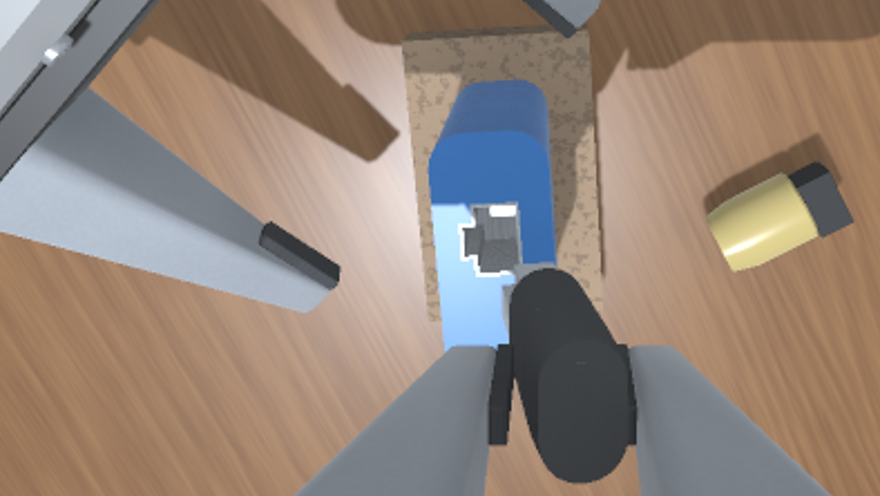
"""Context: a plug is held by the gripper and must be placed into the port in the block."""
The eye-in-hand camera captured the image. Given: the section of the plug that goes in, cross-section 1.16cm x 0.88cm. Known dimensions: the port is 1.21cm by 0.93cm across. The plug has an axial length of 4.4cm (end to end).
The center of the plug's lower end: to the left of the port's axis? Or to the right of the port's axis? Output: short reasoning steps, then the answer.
Tip at [534, 297], port at [496, 239]
Gap along the axis ≈ 7.6 mm
Pushed straight in, it lands at [534, 277]
Its miss has a component of 40.7 px to the right
Scale that way ≈ 5.7 px/mm
Offset = 40.7 / 5.7 = 7.1 mm
=> right
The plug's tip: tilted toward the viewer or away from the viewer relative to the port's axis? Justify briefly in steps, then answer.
Tip at [534, 297]
30 mm back along its center line: [563, 366]
If it were straight, that would be at [531, 399]
The difference has a component of 33.0 px toward the viewer
At about 6.81 px/mm, that's 33.0 / 6.81 = 4.8 mm
Its tail end leans asin(4.8 / 30) = 9° that way, so its tip points away from the viewer
=> away
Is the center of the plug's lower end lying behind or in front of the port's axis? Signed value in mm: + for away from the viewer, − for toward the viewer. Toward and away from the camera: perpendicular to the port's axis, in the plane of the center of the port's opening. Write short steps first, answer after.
Tip at [534, 297], port at [496, 239]
Gap along the axis ≈ 7.6 mm
Pushed straight in, it lands at [534, 277]
Its miss has a component of 35.0 px away from the viewer
Scale that way ≈ 5.33 px/mm
Offset = 35.0 / 5.33 = 6.6 mm
=> 6.6
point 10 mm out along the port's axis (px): [493, 263]
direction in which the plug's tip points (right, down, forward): [-0.16, -0.06, 0.98]
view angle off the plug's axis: 19°
